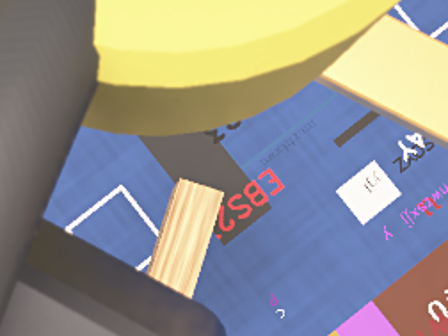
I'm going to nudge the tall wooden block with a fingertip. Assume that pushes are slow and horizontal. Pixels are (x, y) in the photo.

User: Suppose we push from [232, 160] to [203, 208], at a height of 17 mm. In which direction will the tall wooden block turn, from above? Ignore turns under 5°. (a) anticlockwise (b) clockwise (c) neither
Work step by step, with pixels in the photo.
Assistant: In the photo, it goes mostly down.
The center of mass is at [176, 255].
The push's line passes through the center of mass.
Pushing down, through the center of mass, slides it with almost no turn.
Answer: c
